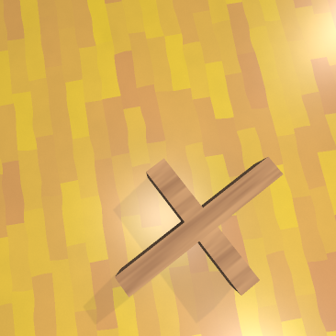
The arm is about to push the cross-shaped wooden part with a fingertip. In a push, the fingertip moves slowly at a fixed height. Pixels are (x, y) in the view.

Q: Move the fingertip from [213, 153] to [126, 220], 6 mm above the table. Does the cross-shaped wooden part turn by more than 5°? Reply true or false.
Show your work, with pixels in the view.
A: In the view, it goes mostly left.
The center of mass is at [198, 223].
The push's line passes above the center of mass.
Pushing left, above the center of mass, turns it counterclockwise.
Answer: true
